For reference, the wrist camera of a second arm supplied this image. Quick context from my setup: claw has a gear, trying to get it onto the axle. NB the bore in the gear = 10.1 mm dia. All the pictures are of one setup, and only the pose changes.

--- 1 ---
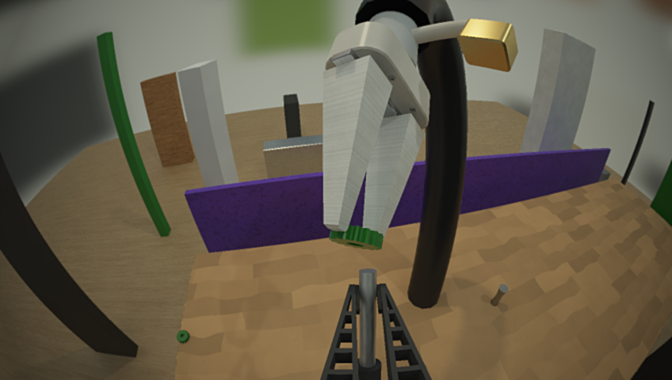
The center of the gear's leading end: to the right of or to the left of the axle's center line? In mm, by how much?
left, 6.9 mm
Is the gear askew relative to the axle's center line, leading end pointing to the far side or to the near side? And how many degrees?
near side, 18 degrees
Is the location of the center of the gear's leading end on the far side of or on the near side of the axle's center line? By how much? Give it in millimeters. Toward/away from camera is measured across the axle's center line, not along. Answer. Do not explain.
far side, 5.2 mm
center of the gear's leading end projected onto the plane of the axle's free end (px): (355, 268)
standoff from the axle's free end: 14.2 mm

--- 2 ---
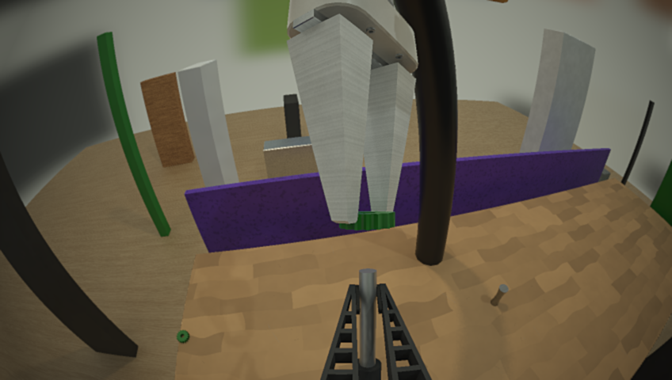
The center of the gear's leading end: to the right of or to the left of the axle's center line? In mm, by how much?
0.0 mm
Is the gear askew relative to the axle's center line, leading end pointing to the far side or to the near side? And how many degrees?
0 degrees
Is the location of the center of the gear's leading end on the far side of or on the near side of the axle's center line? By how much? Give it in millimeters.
0.0 mm
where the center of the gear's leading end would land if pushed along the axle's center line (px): (367, 270)
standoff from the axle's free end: 24.7 mm

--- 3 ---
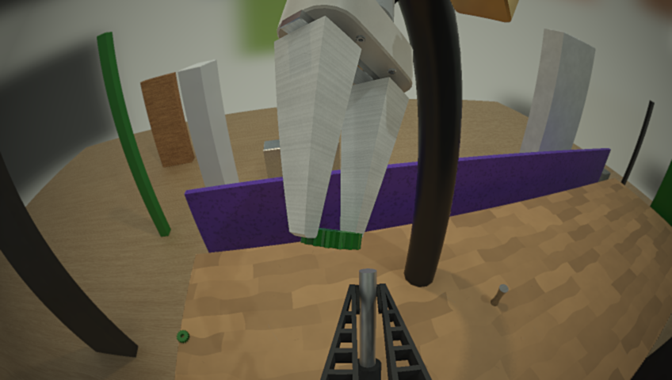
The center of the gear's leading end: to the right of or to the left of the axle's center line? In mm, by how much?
left, 19.3 mm
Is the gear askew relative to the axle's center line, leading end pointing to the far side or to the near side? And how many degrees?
near side, 5 degrees
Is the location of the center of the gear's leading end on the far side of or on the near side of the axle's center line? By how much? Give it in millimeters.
near side, 12.3 mm
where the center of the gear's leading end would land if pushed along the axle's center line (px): (331, 277)
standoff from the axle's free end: 16.9 mm

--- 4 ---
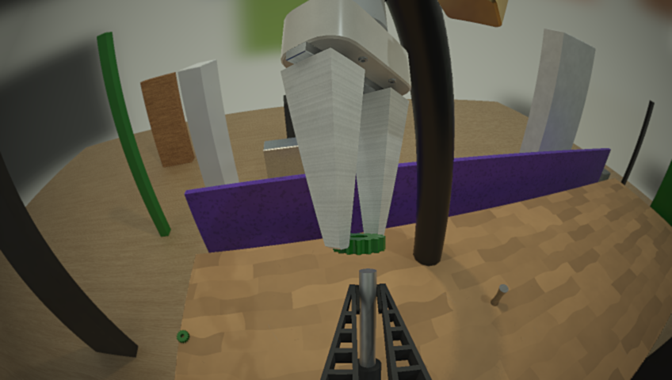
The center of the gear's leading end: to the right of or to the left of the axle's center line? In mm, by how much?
left, 4.7 mm
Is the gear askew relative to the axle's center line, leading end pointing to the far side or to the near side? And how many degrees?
0 degrees
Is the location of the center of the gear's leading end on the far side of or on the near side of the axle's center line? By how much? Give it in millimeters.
far side, 7.9 mm
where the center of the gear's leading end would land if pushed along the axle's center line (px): (359, 267)
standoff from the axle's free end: 10.6 mm

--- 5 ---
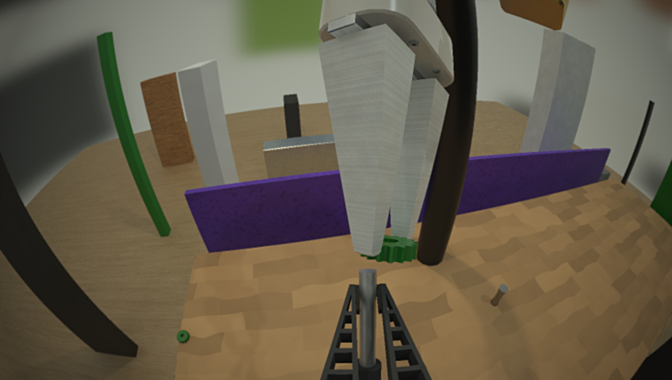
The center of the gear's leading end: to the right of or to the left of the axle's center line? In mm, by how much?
right, 10.7 mm
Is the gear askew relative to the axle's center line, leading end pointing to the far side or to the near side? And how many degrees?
far side, 3 degrees
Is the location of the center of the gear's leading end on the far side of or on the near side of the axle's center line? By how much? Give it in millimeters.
near side, 6.8 mm
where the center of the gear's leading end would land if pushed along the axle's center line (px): (387, 274)
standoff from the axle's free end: 10.4 mm

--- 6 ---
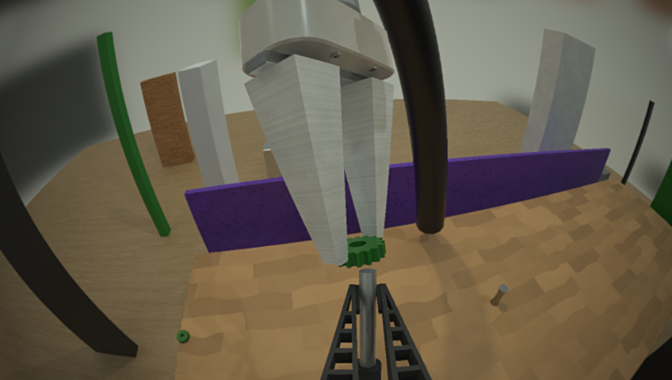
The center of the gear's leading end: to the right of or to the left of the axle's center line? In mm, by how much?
left, 4.6 mm
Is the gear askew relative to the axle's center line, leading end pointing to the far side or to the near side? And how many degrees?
far side, 9 degrees
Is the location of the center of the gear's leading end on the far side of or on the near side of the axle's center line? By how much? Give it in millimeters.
far side, 3.4 mm
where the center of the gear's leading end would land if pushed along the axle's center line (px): (359, 269)
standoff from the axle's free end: 7.3 mm

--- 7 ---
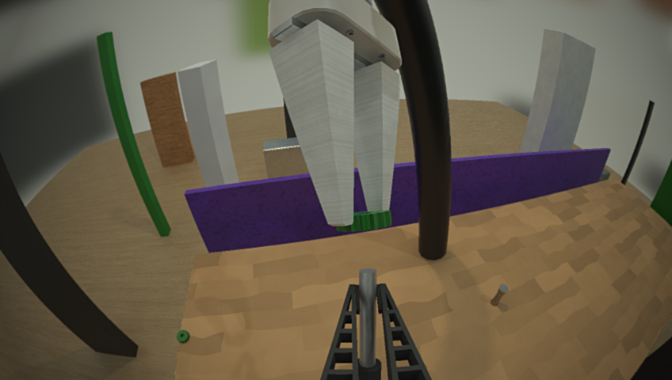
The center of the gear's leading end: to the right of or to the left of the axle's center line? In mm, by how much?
left, 1.5 mm
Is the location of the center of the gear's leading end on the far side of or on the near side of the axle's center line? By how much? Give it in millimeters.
far side, 1.2 mm
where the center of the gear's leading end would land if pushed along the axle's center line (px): (364, 270)
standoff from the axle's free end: 24.4 mm
